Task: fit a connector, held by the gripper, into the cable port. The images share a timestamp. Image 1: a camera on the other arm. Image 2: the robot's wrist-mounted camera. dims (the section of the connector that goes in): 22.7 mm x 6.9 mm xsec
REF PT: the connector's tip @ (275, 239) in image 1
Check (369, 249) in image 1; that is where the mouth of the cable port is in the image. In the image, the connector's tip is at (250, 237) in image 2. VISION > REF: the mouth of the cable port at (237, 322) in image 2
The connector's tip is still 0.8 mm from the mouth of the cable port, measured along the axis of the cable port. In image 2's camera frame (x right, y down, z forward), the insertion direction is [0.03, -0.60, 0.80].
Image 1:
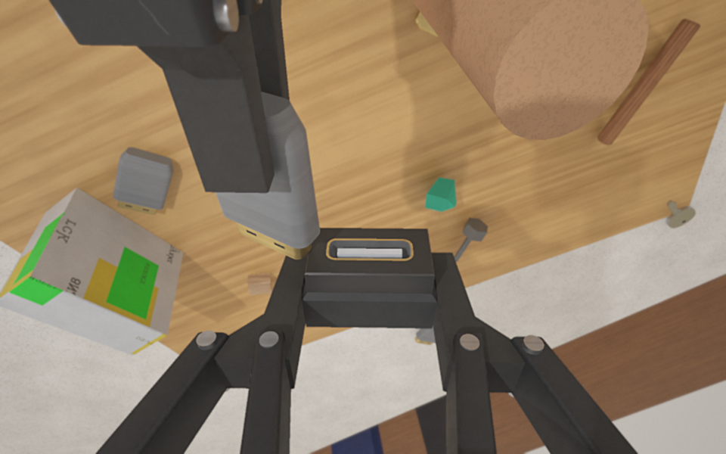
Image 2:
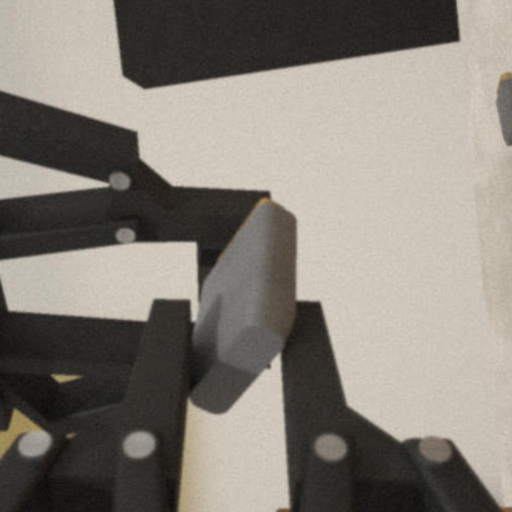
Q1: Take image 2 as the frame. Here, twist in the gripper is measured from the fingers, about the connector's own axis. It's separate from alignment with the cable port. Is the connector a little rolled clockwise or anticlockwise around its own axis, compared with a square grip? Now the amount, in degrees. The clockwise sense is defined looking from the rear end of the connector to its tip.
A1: 29° clockwise

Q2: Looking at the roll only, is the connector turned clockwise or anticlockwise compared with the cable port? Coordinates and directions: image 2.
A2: clockwise

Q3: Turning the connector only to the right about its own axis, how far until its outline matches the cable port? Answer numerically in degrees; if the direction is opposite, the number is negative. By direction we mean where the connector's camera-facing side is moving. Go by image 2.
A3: -29

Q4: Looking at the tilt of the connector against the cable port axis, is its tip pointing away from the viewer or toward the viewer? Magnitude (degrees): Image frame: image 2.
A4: 1° away

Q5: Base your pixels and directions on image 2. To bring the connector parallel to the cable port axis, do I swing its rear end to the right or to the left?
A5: right

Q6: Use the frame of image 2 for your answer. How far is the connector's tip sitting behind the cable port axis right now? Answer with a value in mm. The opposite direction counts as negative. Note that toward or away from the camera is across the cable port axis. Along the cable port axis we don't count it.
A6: -27.2

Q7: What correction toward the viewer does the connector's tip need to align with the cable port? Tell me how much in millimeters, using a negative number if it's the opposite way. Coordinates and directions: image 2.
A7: -27.2

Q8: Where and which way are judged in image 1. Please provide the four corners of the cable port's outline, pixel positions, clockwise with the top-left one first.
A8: (329, 240), (409, 240), (411, 259), (327, 258)

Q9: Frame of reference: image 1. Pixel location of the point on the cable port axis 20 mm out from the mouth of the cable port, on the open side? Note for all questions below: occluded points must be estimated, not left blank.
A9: (370, 192)

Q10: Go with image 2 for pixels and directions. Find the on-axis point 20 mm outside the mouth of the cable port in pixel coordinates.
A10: (234, 379)

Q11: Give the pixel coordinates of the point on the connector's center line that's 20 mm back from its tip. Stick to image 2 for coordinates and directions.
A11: (244, 291)

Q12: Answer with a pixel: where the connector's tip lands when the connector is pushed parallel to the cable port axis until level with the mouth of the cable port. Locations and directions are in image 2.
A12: (250, 235)

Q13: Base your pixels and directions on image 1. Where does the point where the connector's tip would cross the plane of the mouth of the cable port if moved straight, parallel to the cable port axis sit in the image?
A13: (275, 241)

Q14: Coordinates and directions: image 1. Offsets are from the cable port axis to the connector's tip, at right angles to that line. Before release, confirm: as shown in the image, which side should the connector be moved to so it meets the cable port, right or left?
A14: Right

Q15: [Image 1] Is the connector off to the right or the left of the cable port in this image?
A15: The left
